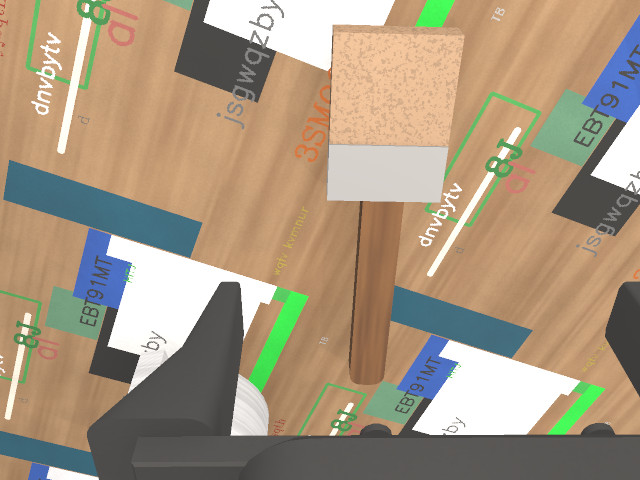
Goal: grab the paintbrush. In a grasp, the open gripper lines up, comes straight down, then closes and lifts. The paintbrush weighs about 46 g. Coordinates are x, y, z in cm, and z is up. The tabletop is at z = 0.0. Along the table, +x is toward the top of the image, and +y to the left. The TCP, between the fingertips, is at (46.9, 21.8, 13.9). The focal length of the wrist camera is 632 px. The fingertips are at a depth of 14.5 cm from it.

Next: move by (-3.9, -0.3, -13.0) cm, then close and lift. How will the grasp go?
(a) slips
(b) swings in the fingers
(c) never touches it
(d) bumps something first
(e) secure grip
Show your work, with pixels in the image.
Open fingertips: (282, 190) and (477, 191)
Their height above the table: 0.9 cm
Way in: clear.
The fingers overlap it by 0.4 cm from their tips.
Width at the pads: 4.8 cm
Once gripped, the pads press on it head-on.
Weight: about 46 g
Center of mass: (382, 194), 0.4 cm horizontally from the middle of where it's gripped
The pads can hold that.
Answer: e

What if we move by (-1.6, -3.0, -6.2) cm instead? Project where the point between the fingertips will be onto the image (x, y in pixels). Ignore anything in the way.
(485, 227)

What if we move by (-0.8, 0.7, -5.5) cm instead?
(375, 215)

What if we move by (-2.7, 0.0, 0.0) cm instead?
(418, 394)

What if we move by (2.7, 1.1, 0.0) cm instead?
(387, 208)

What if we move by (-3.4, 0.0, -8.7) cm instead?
(383, 232)

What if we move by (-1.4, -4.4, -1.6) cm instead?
(580, 310)

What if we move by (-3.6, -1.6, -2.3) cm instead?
(459, 356)
